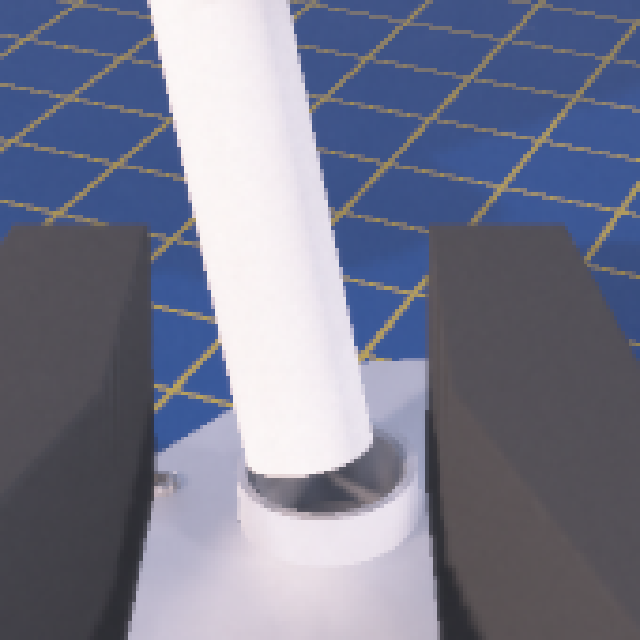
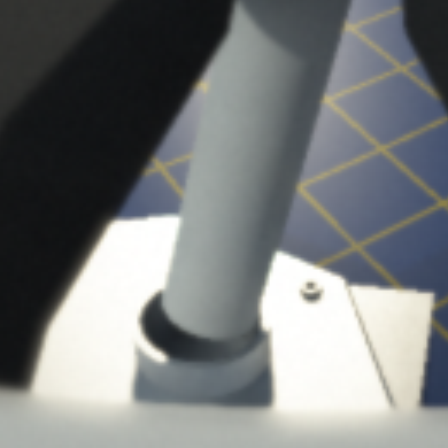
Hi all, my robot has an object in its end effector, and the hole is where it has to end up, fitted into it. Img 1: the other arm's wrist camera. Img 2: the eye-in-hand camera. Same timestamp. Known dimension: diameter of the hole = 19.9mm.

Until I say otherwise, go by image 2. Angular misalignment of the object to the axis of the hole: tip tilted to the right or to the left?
Left
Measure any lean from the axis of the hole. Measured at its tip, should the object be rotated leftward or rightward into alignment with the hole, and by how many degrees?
Rightward, 14°
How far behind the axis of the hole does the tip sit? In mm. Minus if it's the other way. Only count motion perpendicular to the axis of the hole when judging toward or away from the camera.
1.2
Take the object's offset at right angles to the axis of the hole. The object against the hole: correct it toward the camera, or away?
toward the camera
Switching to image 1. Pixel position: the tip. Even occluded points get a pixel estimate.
[309, 449]
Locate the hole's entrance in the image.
[327, 465]
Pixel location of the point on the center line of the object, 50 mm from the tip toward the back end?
[235, 83]
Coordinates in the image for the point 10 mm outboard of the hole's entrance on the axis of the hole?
[323, 401]
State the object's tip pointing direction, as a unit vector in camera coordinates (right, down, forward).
[0.18, 0.93, 0.31]
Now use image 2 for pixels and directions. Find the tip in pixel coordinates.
[210, 303]
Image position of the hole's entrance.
[200, 318]
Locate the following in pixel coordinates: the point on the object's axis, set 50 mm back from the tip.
[272, 64]
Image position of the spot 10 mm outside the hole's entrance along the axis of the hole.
[195, 275]
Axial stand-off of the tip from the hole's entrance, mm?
2.2 mm
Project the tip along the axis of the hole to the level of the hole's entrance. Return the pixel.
[211, 312]
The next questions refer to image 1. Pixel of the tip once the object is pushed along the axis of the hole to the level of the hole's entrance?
[310, 463]
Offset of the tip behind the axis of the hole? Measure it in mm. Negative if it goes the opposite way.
0.7
